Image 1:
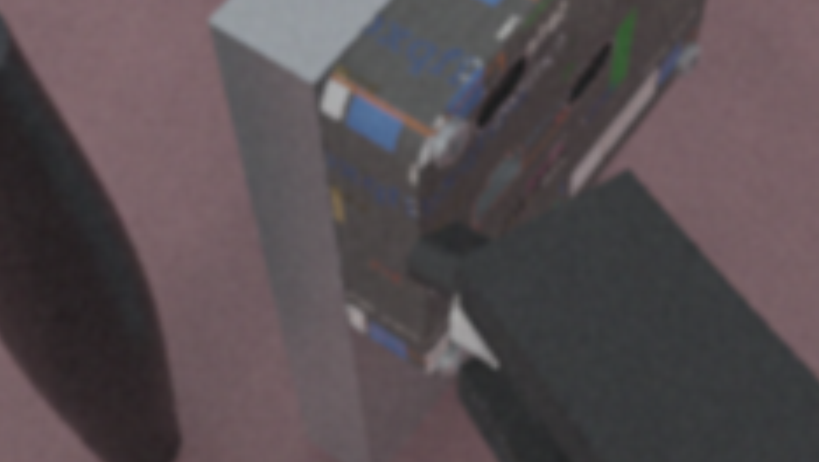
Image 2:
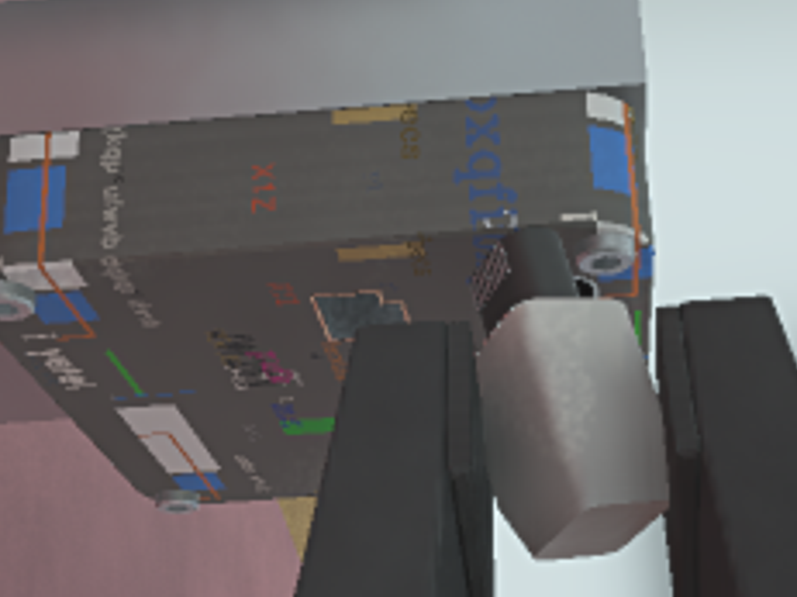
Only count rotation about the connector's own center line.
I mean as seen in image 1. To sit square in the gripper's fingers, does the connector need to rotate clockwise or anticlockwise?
anticlockwise
